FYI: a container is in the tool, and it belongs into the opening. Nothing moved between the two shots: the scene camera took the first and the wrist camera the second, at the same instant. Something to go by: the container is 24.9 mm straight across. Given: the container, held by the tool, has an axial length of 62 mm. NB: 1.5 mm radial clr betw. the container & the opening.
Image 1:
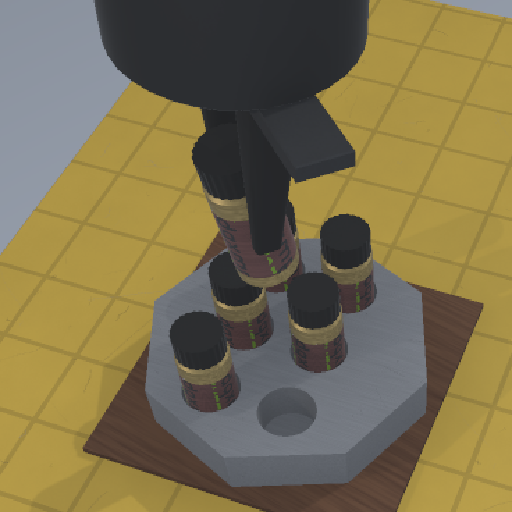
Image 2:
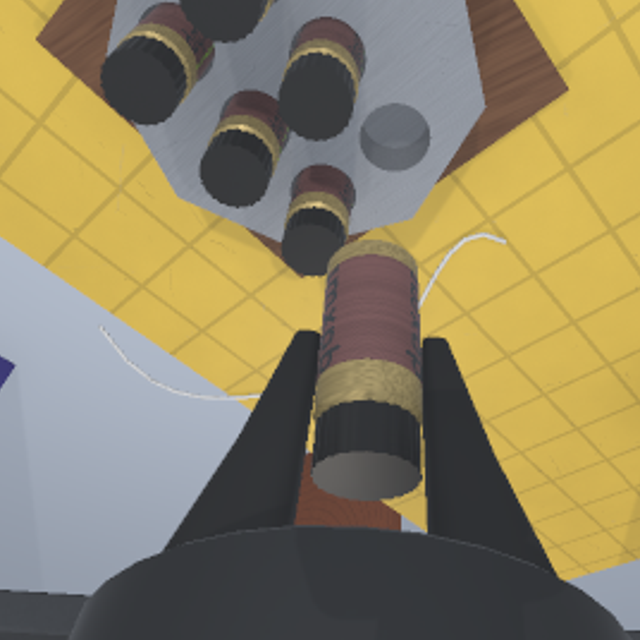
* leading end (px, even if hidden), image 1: [268, 264]
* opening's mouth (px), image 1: [286, 411]
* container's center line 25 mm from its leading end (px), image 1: [253, 222]
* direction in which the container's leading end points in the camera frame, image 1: [0.12, 0.44, 0.89]
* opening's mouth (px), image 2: [394, 138]
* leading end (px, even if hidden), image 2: [372, 268]
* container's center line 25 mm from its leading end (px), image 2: [370, 339]
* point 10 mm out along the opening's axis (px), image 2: [394, 150]
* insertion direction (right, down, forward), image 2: [0.05, -0.68, 0.73]
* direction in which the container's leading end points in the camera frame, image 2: [0.03, -0.78, 0.62]
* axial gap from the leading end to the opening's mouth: 90.8 mm
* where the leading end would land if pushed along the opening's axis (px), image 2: [381, 128]
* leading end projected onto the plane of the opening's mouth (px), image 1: [290, 399]
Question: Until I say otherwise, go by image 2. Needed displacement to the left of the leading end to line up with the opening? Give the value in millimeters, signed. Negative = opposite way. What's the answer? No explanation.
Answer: -5.4
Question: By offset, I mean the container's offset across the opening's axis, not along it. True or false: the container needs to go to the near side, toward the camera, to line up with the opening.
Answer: False
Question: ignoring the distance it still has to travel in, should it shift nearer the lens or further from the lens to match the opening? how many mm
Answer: further from the lens, 4.1 mm
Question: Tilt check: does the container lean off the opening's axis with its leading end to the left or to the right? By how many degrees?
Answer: 1° left
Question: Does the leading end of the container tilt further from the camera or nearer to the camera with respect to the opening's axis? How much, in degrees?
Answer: 8° nearer
